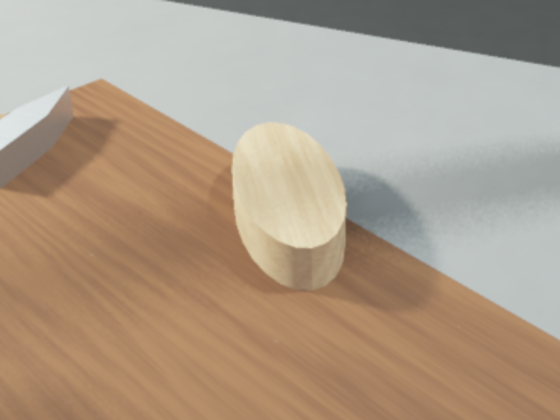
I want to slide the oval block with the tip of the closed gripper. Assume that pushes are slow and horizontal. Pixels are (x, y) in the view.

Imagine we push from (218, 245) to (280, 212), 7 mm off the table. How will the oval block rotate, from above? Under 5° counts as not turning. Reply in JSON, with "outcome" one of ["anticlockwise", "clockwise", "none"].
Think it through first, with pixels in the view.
In the view, it goes mostly right.
The center of mass is at (287, 198). Projected to the push's height, it's at (287, 208).
The push's line passes through the center of mass.
Pushing right, through the center of mass, slides it with almost no turn.
Answer: {"outcome": "none"}
